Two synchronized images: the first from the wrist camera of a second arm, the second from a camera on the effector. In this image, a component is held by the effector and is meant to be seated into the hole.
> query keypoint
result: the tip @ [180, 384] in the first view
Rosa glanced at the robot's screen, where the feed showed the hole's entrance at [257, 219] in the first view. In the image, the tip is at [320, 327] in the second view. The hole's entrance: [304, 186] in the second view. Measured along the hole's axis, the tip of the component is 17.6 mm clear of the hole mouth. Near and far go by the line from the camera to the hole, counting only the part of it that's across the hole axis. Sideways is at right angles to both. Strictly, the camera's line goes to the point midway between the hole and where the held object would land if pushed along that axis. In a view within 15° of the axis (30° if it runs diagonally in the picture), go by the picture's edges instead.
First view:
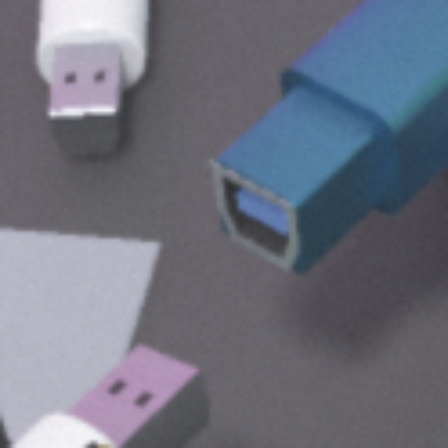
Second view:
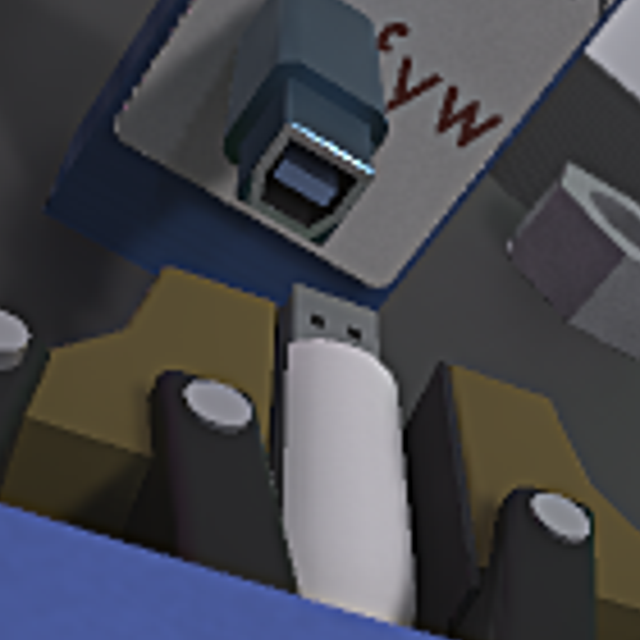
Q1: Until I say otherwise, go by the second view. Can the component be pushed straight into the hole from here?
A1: Not yet. Twist the component 12° clockwise, as seen from its tail end. Shift the component 2 mm left and 6 mm closer to the camera. Then slide it straight in.
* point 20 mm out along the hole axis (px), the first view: [120, 346]
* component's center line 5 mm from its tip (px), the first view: [145, 417]
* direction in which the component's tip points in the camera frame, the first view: [0.61, -0.48, 0.63]
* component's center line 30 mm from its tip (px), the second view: [322, 531]
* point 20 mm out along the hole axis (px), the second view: [303, 280]
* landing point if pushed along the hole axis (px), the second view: [320, 242]
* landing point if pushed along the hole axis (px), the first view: [297, 272]
